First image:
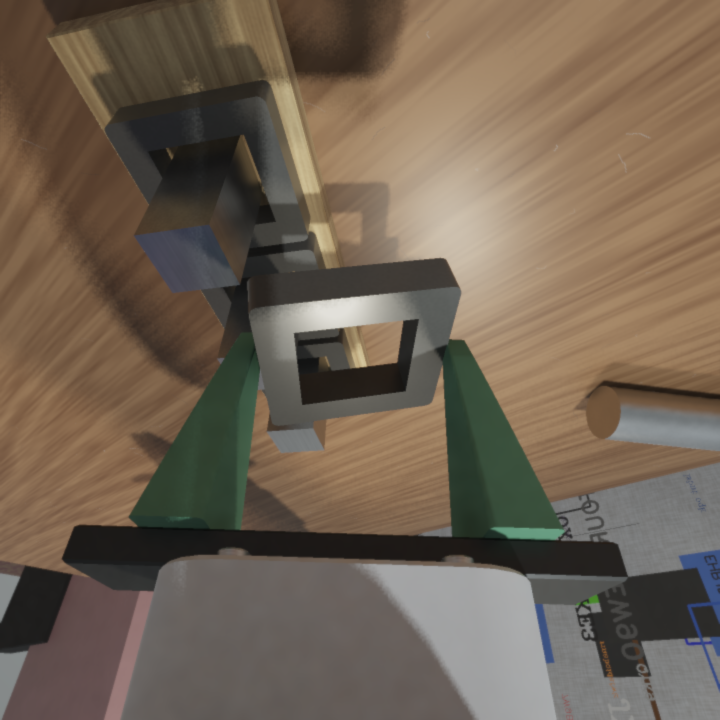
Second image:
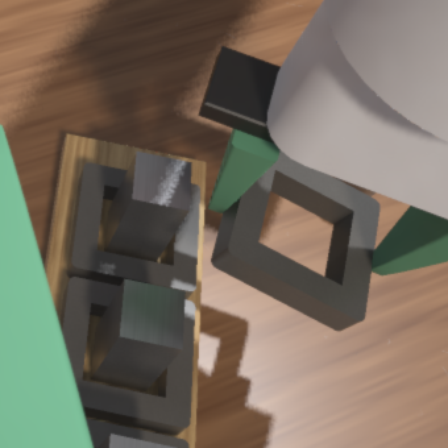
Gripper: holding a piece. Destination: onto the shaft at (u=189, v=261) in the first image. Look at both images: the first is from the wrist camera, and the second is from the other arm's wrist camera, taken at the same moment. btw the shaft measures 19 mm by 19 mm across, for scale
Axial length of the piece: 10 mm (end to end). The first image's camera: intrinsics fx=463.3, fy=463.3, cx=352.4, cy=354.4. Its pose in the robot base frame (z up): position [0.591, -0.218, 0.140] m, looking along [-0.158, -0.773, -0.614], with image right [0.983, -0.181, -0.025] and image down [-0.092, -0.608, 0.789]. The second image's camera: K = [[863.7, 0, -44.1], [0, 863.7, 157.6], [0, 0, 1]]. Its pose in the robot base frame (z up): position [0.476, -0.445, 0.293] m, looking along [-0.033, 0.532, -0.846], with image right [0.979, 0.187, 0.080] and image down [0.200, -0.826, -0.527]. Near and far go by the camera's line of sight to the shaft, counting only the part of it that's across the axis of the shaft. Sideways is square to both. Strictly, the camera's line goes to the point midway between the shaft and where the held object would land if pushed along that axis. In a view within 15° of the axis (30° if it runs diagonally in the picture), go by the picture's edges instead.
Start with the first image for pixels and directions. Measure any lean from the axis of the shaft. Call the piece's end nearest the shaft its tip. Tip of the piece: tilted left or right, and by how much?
Left by 10°

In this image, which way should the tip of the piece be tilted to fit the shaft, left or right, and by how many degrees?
Right, 10 degrees

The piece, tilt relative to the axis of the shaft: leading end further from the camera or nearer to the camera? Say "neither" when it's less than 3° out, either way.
Further

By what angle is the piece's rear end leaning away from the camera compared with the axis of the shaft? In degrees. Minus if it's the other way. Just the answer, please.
-5

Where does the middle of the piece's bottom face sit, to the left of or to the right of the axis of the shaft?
Right

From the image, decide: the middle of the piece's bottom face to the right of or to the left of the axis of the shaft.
Right

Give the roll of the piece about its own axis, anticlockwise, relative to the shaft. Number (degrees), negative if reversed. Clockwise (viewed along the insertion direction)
-12

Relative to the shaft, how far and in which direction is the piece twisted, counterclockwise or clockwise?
It's twisted 12° clockwise.

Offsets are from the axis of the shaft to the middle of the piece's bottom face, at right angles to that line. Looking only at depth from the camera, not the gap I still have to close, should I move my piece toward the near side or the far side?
Toward the near side.
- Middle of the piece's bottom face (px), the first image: (349, 334)
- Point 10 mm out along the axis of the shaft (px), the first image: (179, 289)
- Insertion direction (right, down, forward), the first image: [0.03, -0.79, 0.61]
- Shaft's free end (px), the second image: (162, 180)
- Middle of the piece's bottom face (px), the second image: (288, 239)
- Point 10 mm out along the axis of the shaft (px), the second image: (171, 164)
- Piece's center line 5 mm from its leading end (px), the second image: (297, 232)
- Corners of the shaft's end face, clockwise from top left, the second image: (136, 151), (192, 162), (189, 210), (132, 199)
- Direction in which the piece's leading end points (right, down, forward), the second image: [-0.27, 0.47, 0.84]
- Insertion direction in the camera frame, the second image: [-0.08, 0.53, 0.85]
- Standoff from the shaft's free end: 11.9 mm
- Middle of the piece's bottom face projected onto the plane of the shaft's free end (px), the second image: (272, 255)
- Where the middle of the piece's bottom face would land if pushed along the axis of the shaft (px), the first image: (350, 301)

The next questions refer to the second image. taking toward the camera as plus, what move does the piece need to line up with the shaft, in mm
-0.6 mm

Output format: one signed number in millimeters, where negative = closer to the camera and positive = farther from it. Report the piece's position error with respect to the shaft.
-0.6
